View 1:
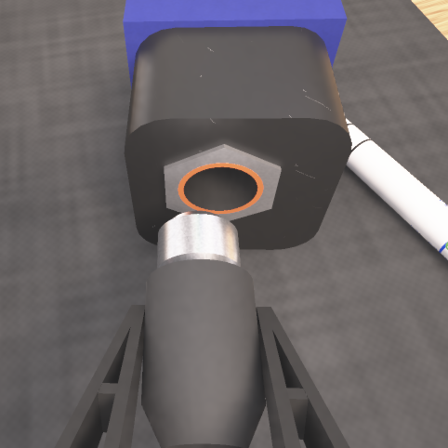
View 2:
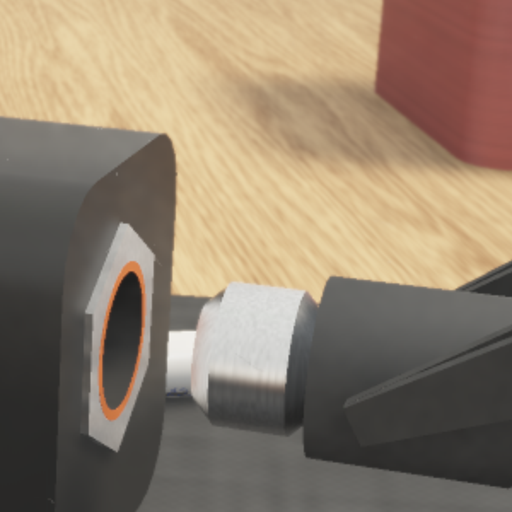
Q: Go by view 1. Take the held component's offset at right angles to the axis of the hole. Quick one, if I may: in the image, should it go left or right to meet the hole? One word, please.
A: right
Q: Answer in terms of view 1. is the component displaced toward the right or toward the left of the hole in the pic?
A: toward the left
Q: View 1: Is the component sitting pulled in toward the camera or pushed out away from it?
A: Pulled in toward the camera, 2.5 mm.
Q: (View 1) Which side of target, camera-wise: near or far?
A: Near.
